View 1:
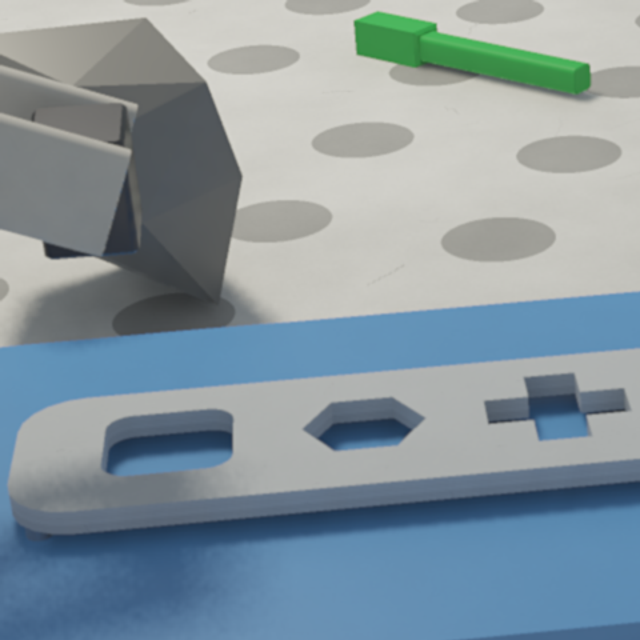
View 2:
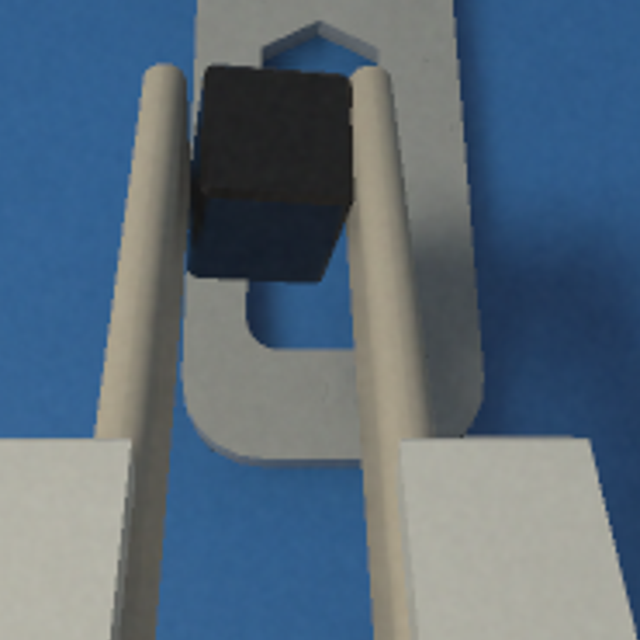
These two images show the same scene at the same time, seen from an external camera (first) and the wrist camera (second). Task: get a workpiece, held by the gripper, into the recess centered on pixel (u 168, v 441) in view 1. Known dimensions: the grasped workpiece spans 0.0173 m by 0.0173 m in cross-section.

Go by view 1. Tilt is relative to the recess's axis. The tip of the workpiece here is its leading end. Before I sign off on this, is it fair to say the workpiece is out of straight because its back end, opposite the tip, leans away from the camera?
No
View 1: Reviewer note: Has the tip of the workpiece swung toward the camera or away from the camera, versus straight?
The tip has swung 7° away from the camera.
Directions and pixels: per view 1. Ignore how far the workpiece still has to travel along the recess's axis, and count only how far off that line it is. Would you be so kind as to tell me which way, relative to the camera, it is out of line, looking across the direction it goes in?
Away from the camera
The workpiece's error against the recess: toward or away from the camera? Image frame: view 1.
Away
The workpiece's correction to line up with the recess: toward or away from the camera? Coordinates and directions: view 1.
Toward
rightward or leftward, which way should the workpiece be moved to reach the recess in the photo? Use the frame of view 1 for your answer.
rightward
